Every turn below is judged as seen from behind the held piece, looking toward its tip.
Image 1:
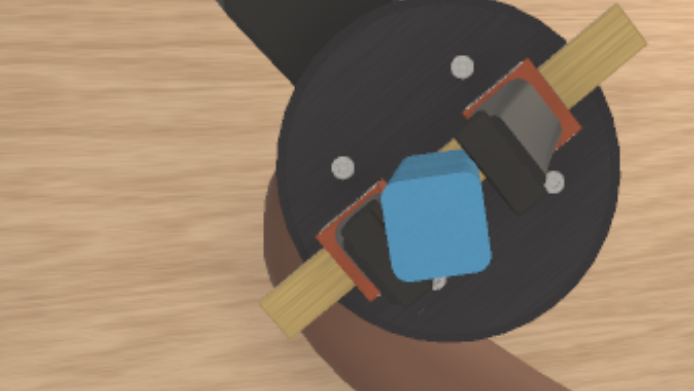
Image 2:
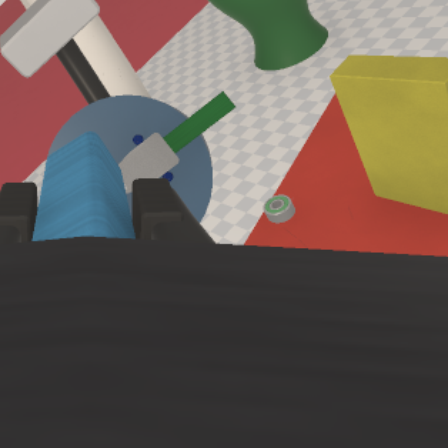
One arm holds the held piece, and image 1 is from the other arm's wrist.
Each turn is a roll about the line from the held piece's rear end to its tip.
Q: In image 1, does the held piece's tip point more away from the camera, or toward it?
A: toward
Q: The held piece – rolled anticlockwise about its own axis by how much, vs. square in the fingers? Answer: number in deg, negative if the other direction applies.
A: 31
